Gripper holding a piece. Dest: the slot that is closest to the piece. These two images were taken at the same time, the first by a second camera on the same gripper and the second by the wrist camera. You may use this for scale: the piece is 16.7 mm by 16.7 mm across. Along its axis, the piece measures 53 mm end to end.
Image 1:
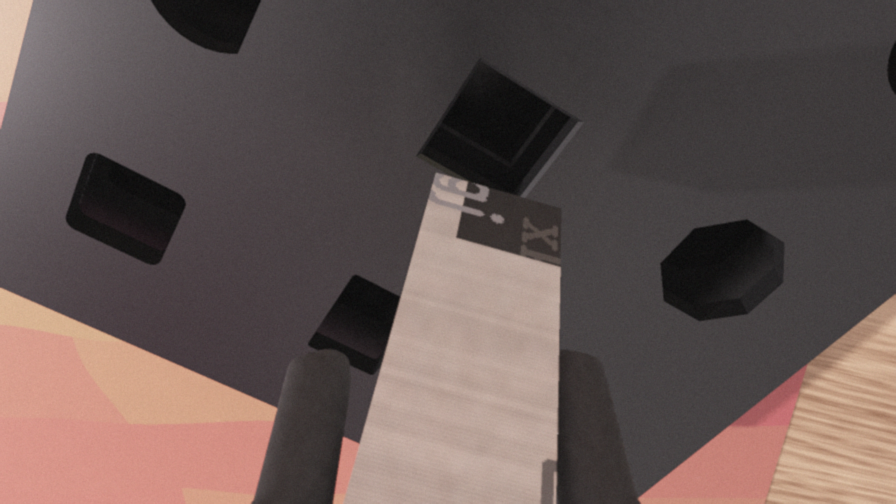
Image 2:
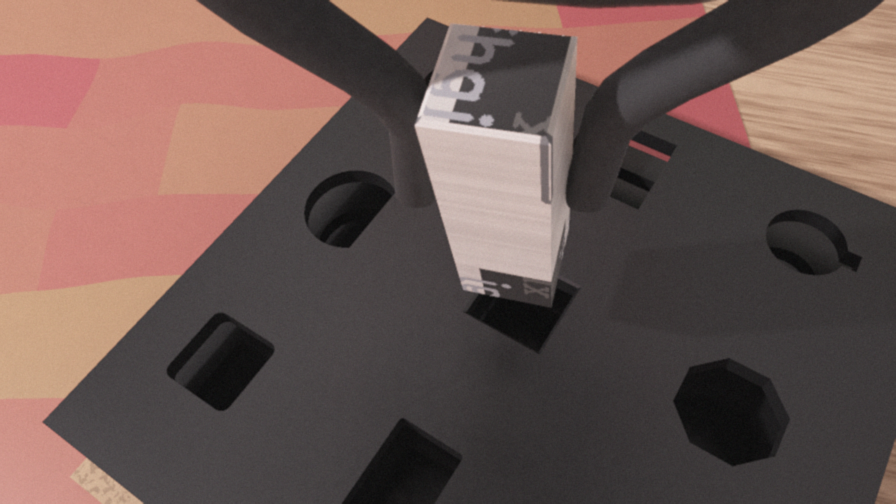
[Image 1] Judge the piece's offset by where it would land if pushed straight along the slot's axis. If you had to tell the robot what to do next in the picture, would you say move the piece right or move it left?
I'd say move it right.
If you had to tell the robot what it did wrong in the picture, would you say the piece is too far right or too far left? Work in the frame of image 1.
I'd say it's too far left.
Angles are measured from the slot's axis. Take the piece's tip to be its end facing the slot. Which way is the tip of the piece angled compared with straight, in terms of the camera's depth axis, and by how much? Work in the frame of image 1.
Toward the camera, 5°
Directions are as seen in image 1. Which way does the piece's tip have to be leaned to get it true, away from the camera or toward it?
Away
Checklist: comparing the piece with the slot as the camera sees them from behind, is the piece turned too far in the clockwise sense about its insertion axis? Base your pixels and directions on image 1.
No
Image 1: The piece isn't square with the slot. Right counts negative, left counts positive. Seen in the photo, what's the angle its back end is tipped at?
6°
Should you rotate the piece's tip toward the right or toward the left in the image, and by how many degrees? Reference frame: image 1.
Toward the left, 6°
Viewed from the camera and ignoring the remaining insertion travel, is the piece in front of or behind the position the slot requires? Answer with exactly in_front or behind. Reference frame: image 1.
behind
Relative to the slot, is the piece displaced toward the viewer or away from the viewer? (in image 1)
Away from the viewer
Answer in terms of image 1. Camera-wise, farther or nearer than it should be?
Farther
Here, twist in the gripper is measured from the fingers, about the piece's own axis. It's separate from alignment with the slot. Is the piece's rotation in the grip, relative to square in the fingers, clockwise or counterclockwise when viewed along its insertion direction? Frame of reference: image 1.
Clockwise
